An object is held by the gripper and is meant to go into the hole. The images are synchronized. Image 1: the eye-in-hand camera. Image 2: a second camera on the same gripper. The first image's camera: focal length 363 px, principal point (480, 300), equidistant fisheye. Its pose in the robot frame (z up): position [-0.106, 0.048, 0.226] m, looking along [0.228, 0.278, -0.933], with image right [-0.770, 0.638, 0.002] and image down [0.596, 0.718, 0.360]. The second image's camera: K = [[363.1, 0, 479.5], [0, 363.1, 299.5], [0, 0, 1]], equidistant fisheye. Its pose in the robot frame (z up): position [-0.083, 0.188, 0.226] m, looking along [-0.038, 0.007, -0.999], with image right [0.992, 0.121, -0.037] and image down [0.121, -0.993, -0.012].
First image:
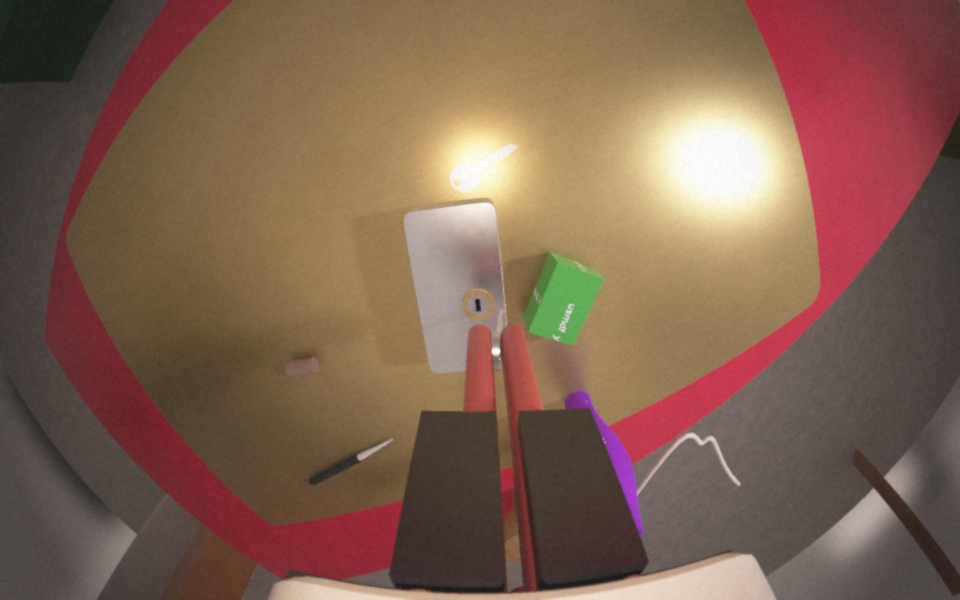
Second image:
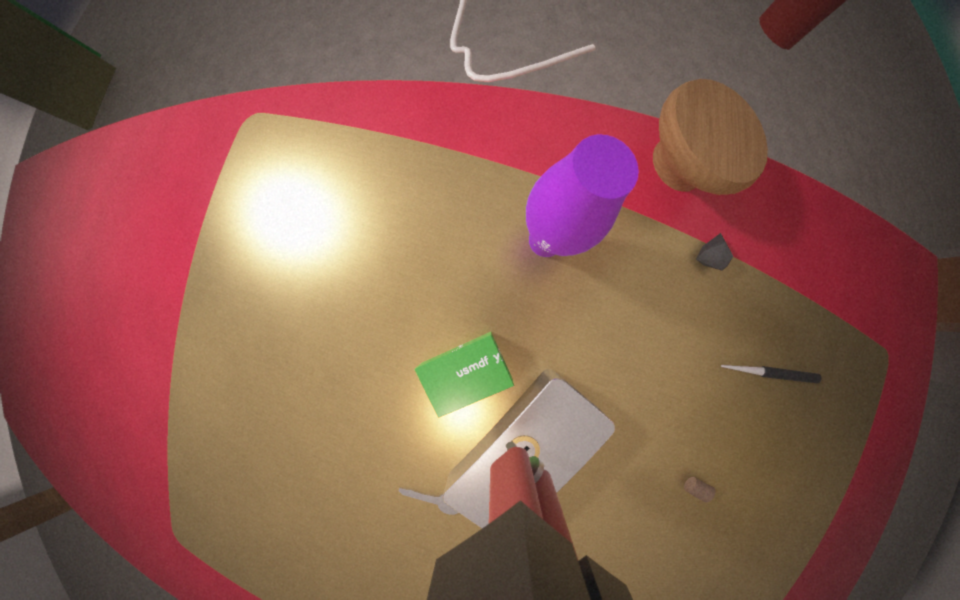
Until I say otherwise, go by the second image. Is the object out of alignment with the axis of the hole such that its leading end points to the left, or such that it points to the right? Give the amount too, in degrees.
Unclear from this view: somewhere between 16 deg left and 18 deg right. A closer look or another angle would help.
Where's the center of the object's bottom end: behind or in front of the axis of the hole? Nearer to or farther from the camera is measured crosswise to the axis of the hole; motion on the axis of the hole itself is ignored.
in front
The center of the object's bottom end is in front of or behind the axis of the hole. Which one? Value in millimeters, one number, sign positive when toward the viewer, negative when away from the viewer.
10.1
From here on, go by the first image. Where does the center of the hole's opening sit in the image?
(478, 305)
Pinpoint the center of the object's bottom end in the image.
(501, 311)
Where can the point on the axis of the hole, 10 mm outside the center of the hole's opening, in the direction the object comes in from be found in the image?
(477, 312)
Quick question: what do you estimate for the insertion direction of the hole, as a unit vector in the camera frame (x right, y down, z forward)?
[0.00, -0.36, 0.93]
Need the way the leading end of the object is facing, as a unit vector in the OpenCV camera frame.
[0.11, -0.48, 0.87]
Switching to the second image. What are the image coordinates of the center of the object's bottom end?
(508, 444)
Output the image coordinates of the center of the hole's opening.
(523, 451)
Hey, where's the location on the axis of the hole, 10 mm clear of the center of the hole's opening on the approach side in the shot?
(525, 458)
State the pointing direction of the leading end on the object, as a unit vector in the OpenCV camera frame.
[-0.14, 0.02, 0.99]
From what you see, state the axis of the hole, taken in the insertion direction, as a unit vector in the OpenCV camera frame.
[0.04, 0.01, 1.00]
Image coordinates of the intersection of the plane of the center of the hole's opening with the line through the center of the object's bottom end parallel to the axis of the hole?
(507, 437)
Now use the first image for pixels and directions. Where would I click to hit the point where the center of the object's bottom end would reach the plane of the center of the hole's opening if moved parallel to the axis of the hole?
(500, 303)
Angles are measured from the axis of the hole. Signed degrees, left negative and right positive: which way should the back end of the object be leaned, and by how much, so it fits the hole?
+7°
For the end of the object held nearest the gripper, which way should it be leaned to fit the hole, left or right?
right
